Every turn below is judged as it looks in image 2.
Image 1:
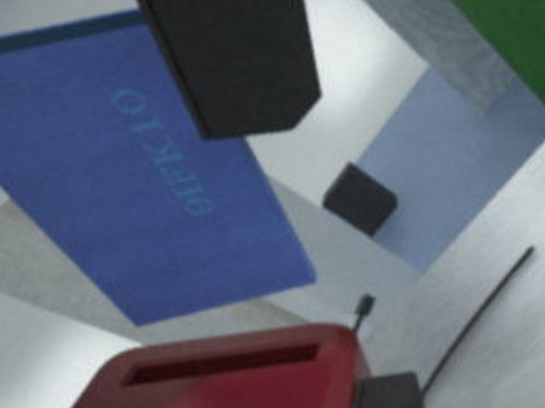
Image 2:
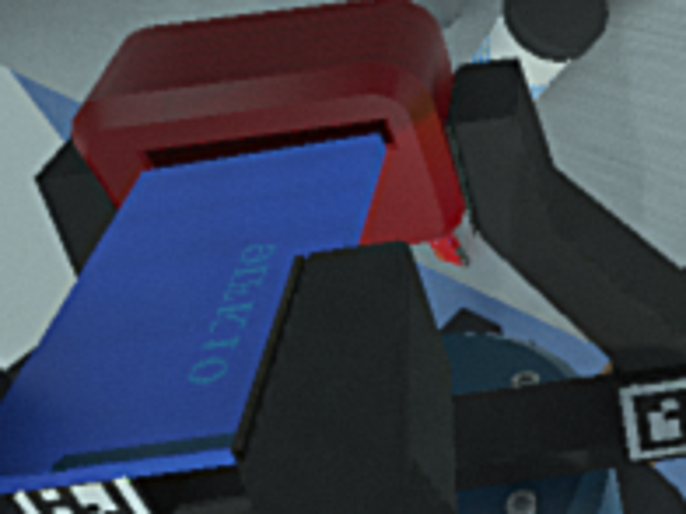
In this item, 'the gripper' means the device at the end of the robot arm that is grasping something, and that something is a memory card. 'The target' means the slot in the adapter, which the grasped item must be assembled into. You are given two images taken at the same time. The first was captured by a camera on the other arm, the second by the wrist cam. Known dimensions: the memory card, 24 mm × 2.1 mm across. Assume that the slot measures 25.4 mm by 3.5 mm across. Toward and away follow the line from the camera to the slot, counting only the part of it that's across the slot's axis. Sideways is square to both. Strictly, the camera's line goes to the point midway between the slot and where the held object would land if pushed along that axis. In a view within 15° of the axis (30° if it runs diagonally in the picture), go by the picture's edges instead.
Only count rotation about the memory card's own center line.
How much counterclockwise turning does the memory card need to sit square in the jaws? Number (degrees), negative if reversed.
-5.2
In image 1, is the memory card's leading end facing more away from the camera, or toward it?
away
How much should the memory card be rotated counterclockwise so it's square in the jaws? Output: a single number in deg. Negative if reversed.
-5.2
